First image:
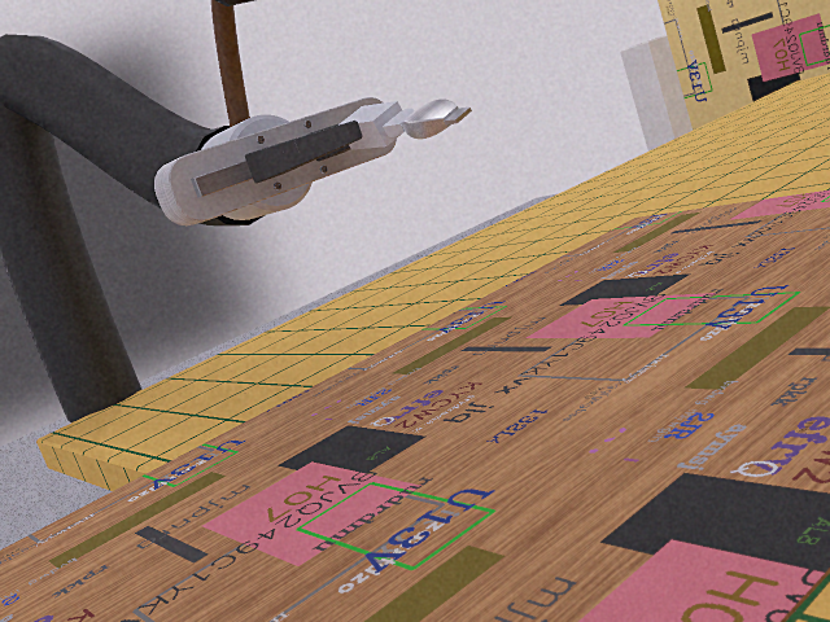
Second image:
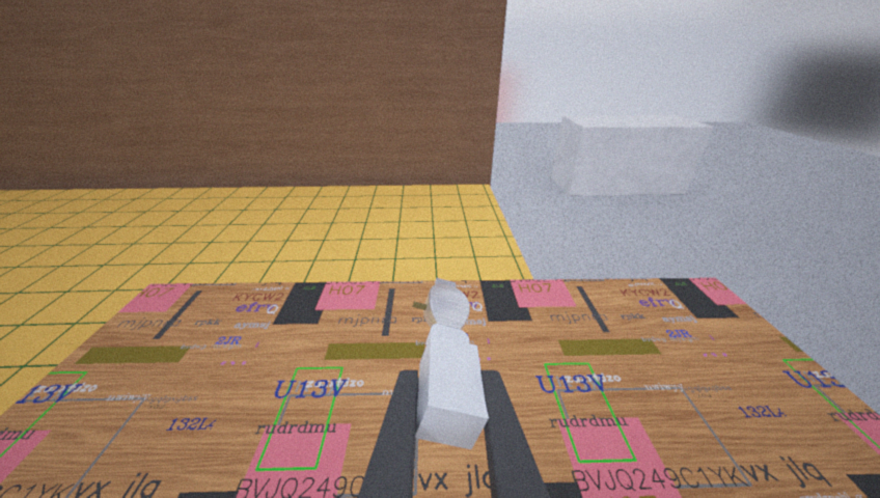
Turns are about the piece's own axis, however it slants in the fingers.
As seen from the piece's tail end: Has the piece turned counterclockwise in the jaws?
No
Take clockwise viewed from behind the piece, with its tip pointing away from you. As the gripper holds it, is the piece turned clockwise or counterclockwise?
Clockwise
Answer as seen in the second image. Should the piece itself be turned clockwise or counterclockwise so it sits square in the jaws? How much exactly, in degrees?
Counterclockwise, 17°
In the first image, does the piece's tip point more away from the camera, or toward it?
Toward
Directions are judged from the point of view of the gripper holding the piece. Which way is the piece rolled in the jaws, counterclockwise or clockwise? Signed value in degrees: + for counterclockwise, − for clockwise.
-17
